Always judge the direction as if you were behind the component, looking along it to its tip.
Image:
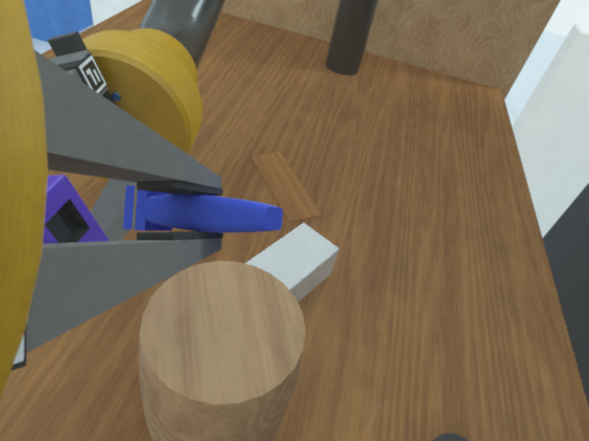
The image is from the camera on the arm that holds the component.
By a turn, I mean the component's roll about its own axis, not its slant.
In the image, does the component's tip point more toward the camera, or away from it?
away
